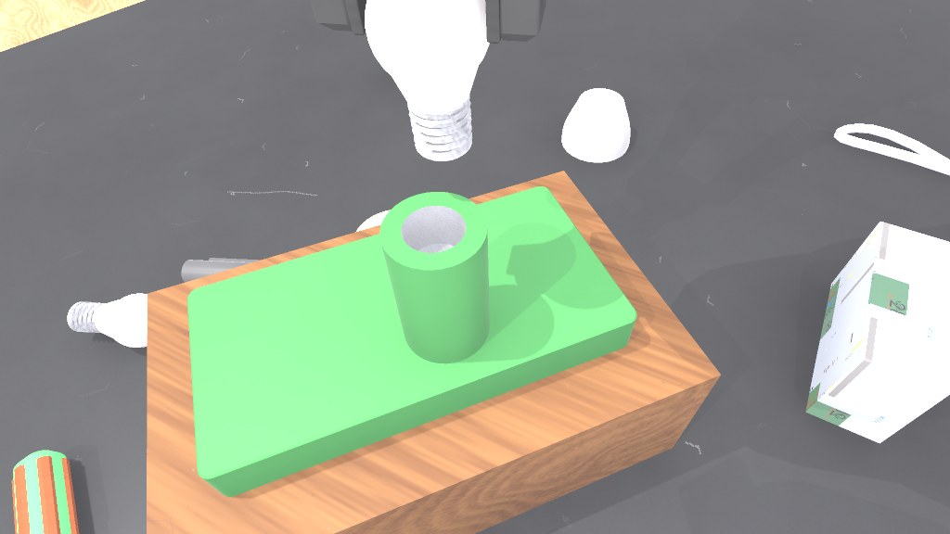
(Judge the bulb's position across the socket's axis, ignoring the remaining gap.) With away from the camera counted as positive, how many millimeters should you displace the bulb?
-12.5 mm
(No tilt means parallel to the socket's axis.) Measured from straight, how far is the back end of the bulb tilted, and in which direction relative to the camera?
2°, toward the camera
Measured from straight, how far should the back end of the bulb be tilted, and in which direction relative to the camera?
2°, away from the camera
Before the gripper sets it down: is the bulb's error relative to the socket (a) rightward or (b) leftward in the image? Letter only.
a
